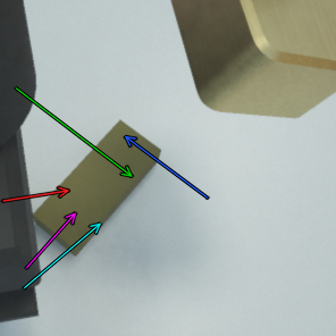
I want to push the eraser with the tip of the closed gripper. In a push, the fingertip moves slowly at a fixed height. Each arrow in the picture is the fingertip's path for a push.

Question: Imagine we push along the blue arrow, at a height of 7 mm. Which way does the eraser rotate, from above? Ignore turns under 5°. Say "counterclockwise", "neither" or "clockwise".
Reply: counterclockwise

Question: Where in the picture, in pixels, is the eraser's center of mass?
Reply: (98, 186)

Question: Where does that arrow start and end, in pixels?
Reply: From (207, 197) to (125, 136)
